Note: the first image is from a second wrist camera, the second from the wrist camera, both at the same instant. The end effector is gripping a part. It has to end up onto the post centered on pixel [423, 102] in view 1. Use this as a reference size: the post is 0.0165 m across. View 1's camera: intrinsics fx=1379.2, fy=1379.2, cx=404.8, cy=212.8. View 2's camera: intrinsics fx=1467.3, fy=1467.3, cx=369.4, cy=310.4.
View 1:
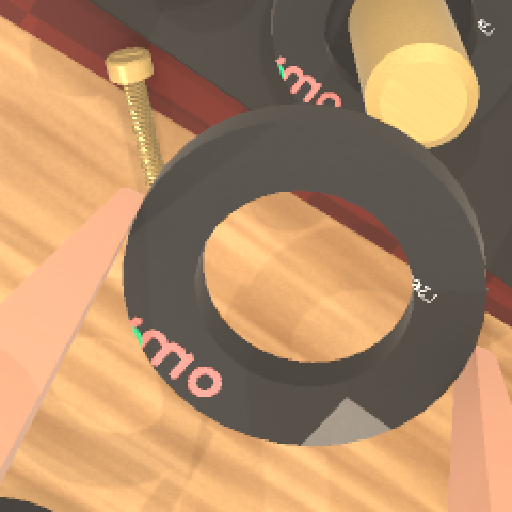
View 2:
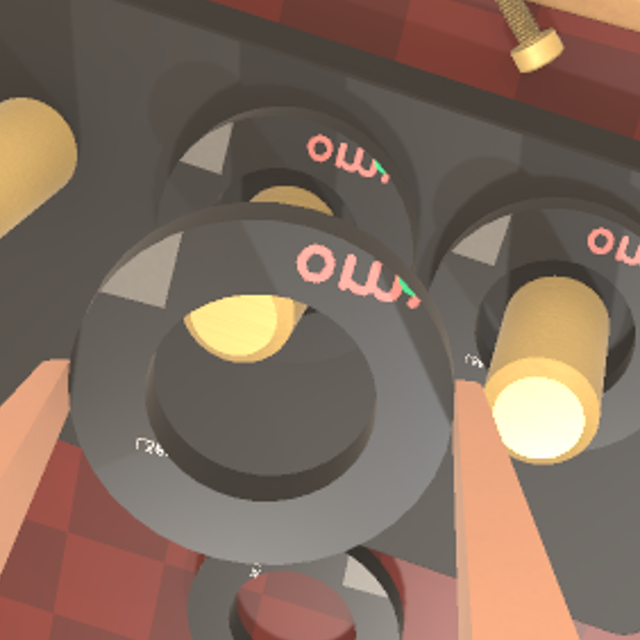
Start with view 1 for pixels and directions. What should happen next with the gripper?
Swing the part's tail end 7° to the right and 6° away from the viewer, pivoting on its leading end. Shift the part 18.5 mm to the right. Then slide it straight on.

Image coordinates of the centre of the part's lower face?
(309, 269)

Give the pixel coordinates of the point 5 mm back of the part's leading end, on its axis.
(304, 289)

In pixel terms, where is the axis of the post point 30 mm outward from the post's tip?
(453, 199)

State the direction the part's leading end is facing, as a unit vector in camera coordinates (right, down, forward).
[0.03, -0.40, 0.91]

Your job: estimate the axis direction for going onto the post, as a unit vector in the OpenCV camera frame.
[-0.11, -0.47, 0.88]

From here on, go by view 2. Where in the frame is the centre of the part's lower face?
(265, 377)

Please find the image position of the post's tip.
(233, 314)

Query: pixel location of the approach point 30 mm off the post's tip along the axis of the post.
(164, 412)

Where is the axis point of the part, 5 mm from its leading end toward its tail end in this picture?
(261, 398)

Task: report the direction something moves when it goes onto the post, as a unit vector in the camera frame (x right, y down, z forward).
[0.19, -0.39, 0.90]

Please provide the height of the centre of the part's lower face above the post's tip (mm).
39.3

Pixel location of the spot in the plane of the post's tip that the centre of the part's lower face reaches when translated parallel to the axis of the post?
(341, 251)

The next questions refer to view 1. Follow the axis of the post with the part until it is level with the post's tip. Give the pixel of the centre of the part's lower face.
(295, 129)

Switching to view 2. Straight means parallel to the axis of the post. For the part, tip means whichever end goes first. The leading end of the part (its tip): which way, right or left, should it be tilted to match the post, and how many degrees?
Right, 9°
